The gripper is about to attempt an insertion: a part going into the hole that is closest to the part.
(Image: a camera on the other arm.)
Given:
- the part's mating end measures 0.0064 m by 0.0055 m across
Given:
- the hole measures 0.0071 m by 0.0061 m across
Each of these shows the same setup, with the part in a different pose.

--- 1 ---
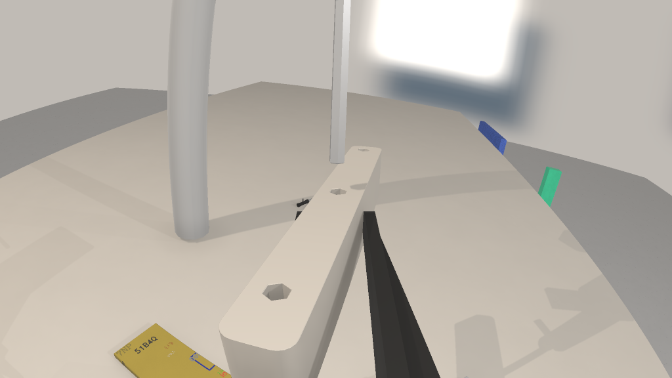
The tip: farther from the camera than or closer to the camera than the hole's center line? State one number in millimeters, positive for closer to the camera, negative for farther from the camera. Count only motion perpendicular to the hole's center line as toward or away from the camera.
-1.9
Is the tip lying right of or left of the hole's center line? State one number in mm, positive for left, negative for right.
0.9
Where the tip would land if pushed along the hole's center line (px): [336, 189]

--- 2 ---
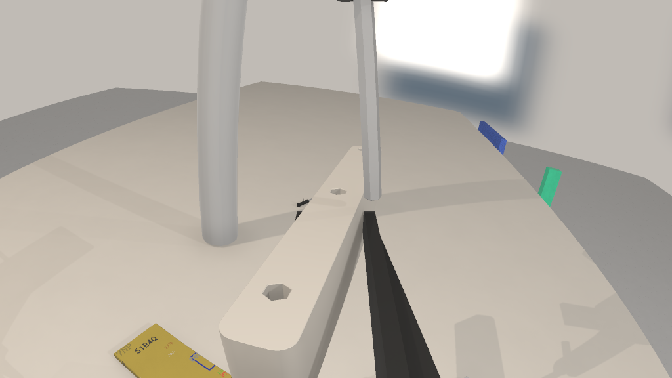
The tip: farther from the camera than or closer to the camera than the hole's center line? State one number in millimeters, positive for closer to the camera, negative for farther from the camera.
14.3
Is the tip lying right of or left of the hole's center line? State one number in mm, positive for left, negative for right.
-13.1
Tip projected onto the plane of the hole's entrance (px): [372, 207]

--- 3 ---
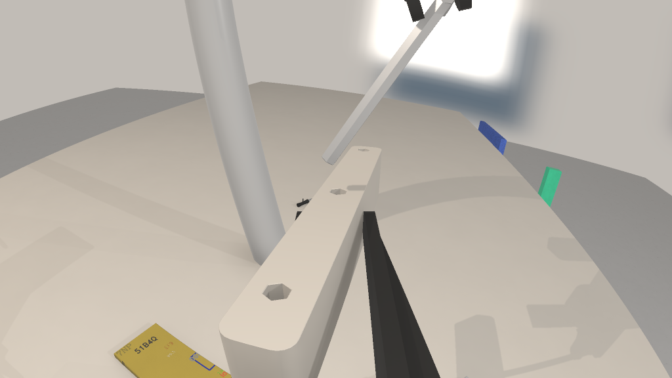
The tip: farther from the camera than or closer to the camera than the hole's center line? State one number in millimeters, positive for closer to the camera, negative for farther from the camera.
-0.8
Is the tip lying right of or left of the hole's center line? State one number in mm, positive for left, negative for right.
4.4
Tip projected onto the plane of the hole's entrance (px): [327, 190]

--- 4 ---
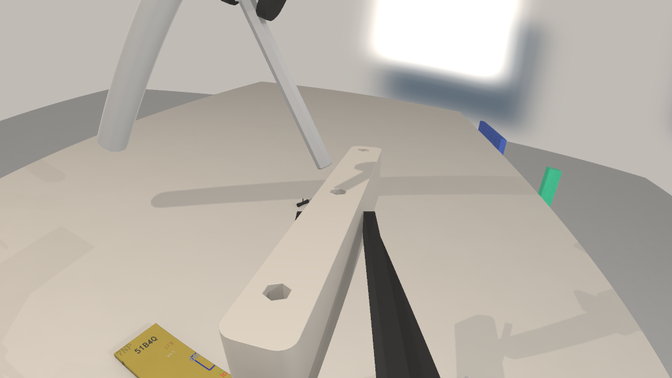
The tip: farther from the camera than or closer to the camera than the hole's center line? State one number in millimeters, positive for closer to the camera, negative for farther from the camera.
-1.5
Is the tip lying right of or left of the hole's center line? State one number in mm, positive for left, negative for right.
5.4
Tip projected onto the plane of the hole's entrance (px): [325, 189]

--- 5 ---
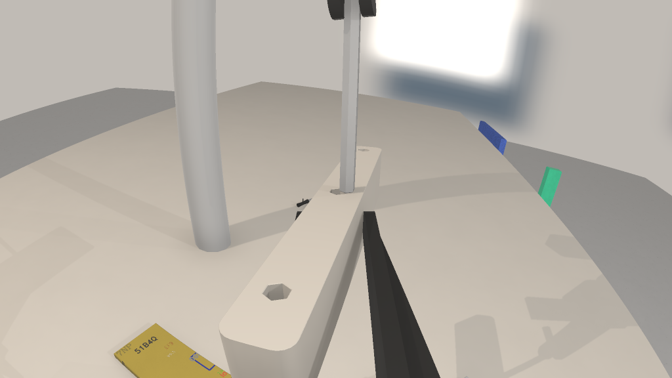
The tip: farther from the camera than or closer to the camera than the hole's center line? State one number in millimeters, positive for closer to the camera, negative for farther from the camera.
-0.6
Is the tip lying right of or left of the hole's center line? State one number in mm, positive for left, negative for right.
-3.4
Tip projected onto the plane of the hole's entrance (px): [347, 191]

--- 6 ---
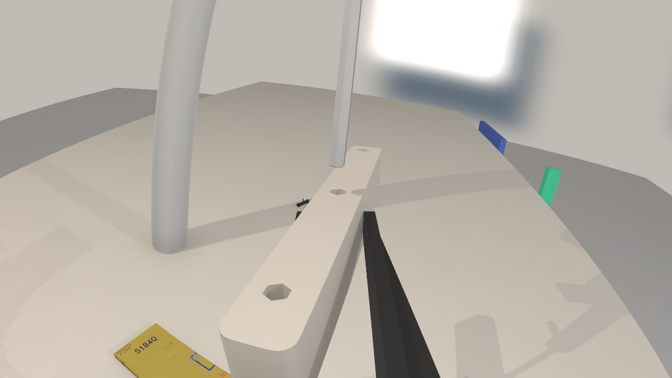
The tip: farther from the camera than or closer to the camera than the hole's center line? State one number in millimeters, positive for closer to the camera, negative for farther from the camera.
3.7
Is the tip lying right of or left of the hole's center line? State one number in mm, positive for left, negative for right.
0.9
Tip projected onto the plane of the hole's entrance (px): [335, 194]

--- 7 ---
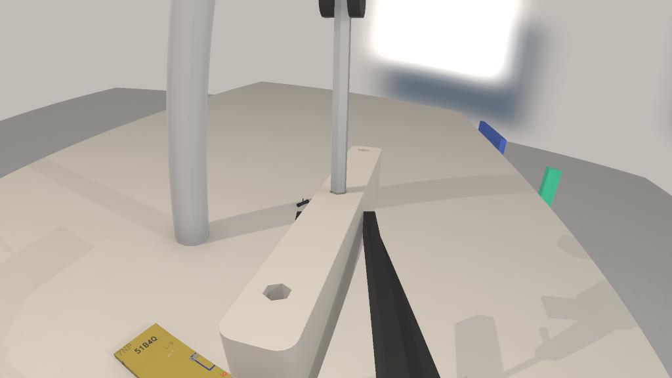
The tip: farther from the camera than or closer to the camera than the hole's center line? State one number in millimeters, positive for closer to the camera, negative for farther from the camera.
0.0
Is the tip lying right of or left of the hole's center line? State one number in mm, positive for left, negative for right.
0.0
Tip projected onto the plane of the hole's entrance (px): [338, 191]

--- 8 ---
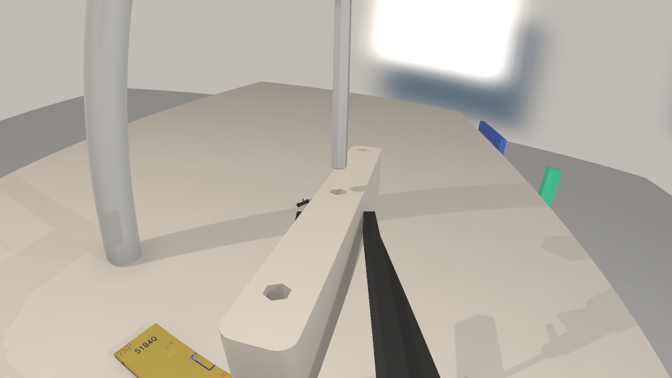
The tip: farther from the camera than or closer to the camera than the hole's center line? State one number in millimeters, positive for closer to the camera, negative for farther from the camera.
-0.1
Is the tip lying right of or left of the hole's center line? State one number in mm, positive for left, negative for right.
0.0
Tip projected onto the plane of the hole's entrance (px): [338, 191]
